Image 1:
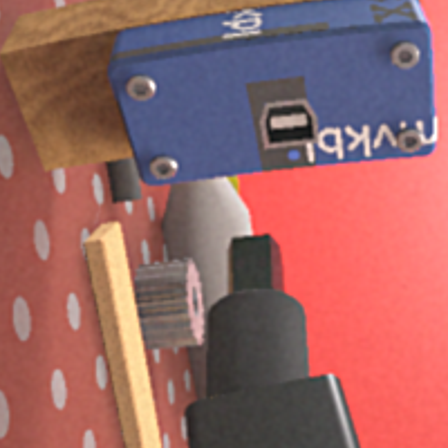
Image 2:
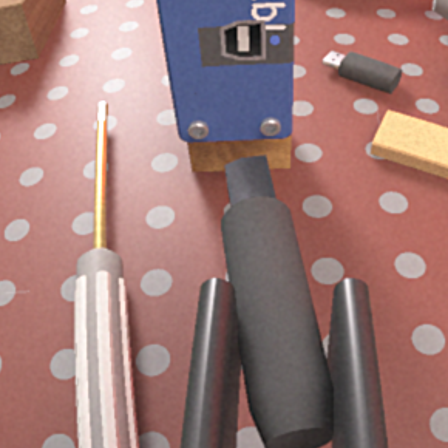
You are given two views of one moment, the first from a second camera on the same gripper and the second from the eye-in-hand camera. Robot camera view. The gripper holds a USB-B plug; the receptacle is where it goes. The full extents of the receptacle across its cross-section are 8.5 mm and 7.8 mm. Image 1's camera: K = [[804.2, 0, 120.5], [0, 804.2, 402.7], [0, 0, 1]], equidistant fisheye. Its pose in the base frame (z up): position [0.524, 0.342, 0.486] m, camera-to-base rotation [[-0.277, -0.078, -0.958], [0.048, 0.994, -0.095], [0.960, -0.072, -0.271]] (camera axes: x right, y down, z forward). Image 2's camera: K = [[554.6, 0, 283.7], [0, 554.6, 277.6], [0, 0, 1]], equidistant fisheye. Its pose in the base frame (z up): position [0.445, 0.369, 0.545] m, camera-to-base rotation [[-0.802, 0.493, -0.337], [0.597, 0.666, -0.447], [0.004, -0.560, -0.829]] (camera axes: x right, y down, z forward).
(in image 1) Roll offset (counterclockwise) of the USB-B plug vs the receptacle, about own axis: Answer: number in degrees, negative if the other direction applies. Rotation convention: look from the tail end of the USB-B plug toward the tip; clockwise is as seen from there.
0
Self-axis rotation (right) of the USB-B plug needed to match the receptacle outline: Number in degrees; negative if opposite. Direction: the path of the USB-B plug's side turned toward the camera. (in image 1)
0
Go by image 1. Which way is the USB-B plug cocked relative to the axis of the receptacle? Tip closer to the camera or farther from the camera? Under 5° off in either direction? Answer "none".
closer
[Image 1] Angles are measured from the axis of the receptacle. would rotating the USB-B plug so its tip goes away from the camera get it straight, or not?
yes
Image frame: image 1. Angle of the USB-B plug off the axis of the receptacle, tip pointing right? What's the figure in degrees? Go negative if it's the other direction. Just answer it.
-1
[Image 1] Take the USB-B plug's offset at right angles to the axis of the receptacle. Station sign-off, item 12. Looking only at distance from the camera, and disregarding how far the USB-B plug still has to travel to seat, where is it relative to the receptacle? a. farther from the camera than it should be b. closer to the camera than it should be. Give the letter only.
a
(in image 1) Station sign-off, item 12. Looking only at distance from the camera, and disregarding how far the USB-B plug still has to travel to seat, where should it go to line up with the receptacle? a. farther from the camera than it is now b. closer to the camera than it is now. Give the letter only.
b
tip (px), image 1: (254, 250)
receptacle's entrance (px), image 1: (288, 123)
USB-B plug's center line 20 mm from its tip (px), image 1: (257, 360)
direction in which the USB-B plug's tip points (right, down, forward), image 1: [0.07, -0.86, 0.51]
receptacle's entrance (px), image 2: (243, 40)
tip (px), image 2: (246, 172)
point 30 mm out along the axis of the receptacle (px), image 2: (241, 130)
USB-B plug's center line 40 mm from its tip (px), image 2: (286, 379)
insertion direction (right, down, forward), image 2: [-0.05, -0.83, 0.56]
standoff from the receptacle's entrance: 33.9 mm
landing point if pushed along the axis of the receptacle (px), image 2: (246, 65)
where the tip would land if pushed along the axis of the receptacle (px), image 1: (252, 130)
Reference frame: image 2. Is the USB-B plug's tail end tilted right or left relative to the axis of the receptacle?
right
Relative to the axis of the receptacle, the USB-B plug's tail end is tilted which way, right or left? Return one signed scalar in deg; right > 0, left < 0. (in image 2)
8
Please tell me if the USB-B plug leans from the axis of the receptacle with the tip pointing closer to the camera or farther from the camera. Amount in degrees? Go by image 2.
farther, 1°
